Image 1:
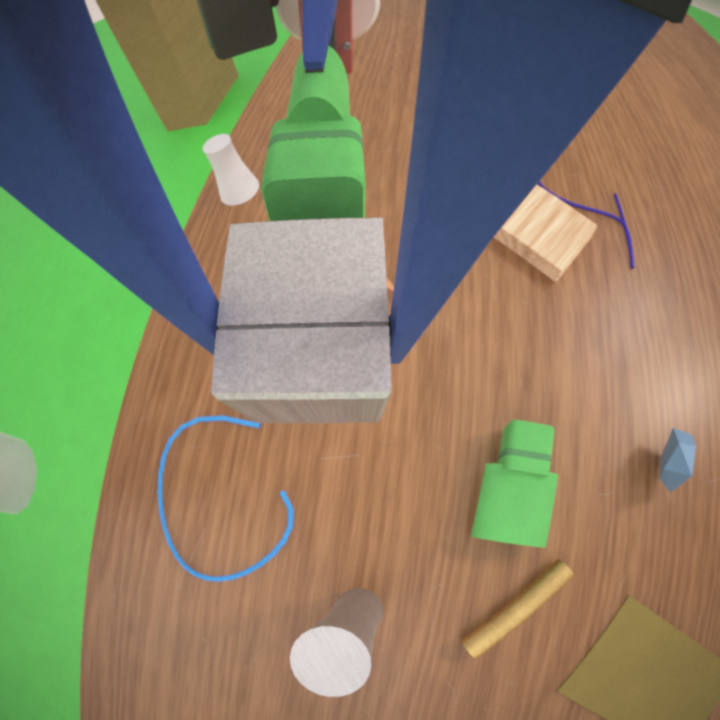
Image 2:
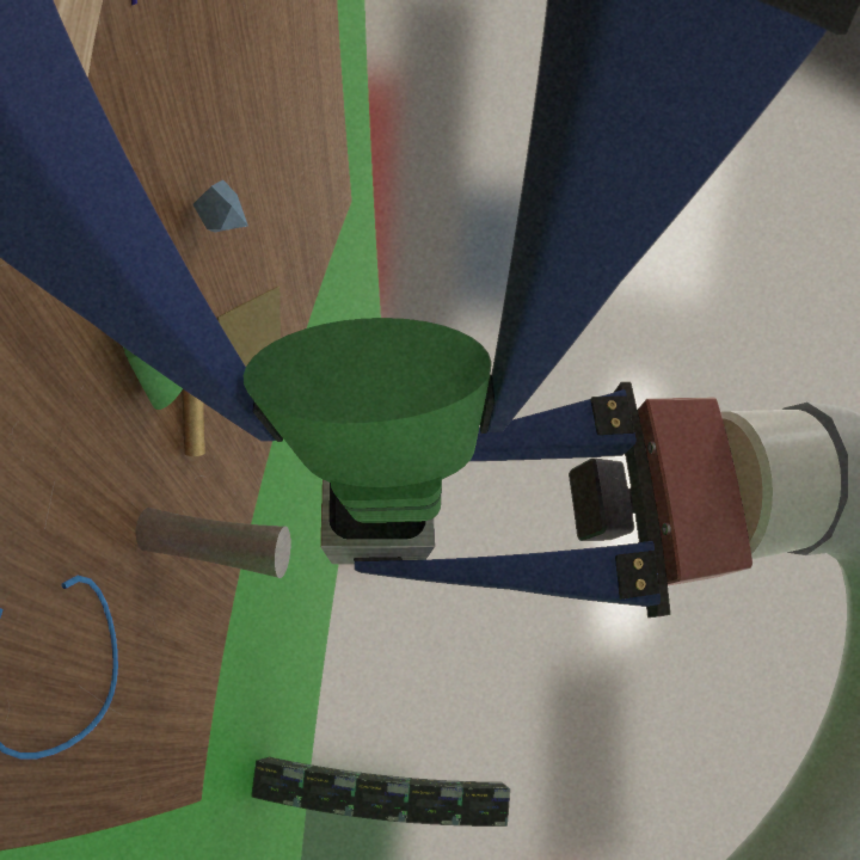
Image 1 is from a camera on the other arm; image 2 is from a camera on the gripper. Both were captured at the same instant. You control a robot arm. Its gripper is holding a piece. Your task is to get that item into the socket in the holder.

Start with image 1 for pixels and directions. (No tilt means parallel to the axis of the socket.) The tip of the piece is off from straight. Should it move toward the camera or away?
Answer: away

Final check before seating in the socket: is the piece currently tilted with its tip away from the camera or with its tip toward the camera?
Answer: It is tilted with its tip 7° toward the camera.

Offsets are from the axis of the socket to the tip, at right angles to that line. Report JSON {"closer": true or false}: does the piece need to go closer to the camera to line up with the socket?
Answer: {"closer": false}

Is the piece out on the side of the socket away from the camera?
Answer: No
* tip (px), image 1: (315, 212)
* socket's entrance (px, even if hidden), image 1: (312, 257)
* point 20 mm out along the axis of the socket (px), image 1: (314, 203)
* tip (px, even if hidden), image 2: (394, 478)
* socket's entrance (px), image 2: (377, 492)
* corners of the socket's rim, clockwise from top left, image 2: (331, 447), (423, 447), (427, 538), (328, 539)
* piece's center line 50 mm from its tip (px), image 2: (376, 414)
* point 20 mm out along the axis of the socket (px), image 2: (377, 474)
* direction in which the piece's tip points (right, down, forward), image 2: [0.03, 0.39, 0.92]
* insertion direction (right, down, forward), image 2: [-0.09, 0.40, 0.91]
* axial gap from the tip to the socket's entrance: 11.9 mm
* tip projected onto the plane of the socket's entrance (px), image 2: (393, 489)
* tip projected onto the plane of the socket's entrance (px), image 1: (314, 247)

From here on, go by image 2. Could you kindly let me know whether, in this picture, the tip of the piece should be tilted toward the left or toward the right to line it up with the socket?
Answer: The tip should be tilted toward the left.

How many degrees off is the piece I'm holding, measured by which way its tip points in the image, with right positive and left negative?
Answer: 7°

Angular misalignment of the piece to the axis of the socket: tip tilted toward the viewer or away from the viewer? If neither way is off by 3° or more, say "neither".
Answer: neither

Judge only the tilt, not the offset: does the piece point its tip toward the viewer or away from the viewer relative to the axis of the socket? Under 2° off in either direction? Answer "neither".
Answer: neither
